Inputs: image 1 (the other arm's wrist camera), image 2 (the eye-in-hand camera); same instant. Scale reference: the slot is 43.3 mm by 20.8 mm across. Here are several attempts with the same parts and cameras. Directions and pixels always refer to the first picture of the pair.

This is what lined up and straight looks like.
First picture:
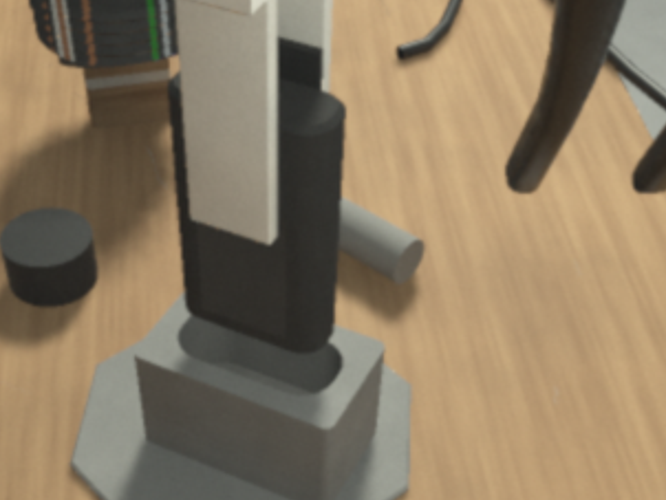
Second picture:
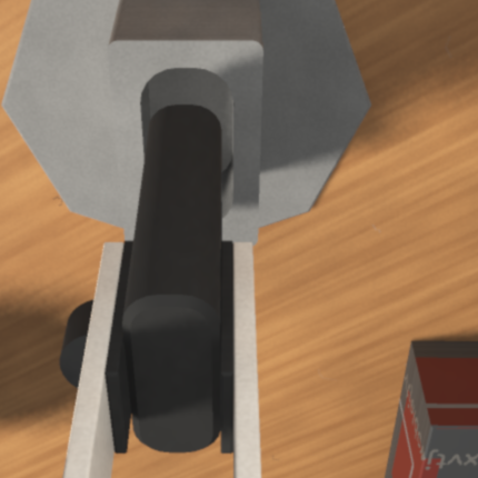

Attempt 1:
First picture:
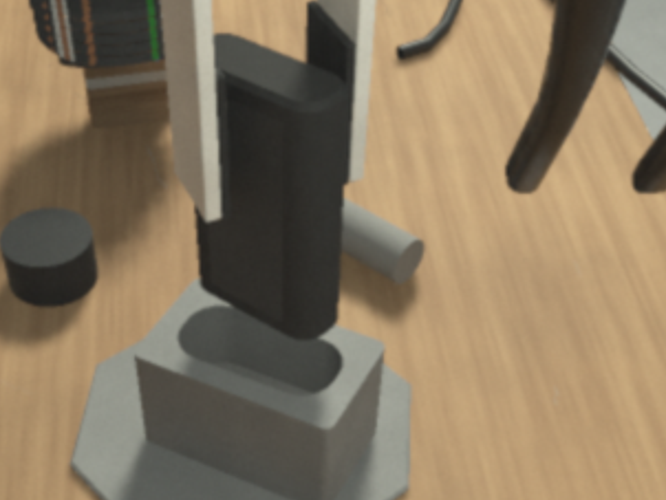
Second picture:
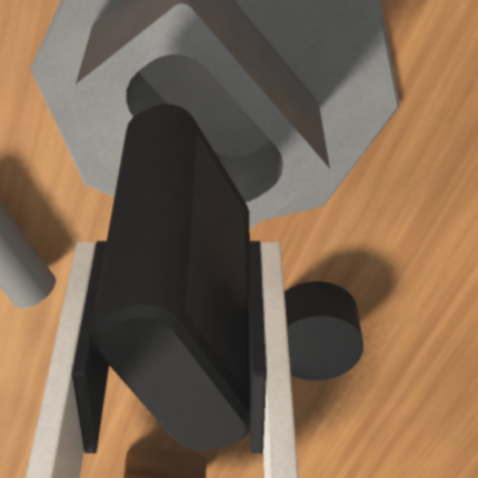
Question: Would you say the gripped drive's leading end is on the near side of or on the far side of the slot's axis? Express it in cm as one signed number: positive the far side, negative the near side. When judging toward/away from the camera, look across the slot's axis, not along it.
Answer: 0.39
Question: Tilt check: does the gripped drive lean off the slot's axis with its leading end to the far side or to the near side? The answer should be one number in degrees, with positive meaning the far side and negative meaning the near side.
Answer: -2
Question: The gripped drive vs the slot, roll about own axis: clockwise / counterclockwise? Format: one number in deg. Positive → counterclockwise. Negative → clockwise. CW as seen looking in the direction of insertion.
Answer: -12
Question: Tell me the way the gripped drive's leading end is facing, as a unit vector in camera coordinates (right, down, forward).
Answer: [0.02, 0.67, 0.74]
